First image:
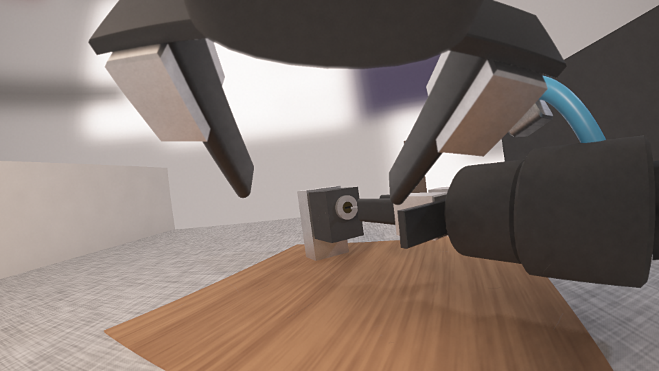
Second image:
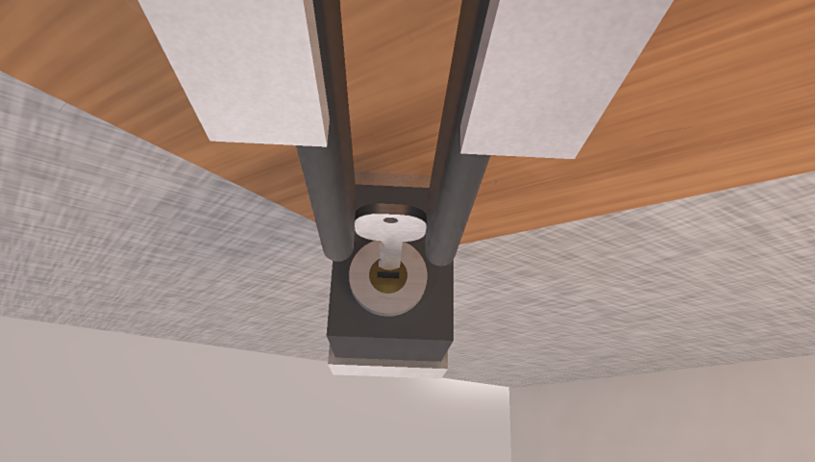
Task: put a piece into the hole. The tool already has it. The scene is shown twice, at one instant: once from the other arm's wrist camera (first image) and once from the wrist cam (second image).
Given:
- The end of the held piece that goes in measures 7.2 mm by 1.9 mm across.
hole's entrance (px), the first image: (347, 207)
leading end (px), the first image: (351, 207)
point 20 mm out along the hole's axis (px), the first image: (358, 207)
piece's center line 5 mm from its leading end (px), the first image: (354, 207)
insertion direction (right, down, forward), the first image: [-0.48, 0.05, 0.88]
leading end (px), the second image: (388, 267)
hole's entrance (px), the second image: (388, 274)
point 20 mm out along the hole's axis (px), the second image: (389, 255)
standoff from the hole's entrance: 8 mm
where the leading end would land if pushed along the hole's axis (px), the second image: (388, 274)
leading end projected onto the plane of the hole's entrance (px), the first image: (347, 207)
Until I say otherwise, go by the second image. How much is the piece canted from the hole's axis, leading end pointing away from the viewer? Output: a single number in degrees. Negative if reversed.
0.0
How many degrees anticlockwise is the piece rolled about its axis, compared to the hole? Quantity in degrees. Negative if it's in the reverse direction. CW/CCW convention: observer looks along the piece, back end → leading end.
0.0
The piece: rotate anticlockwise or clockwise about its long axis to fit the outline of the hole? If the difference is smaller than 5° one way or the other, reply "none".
none
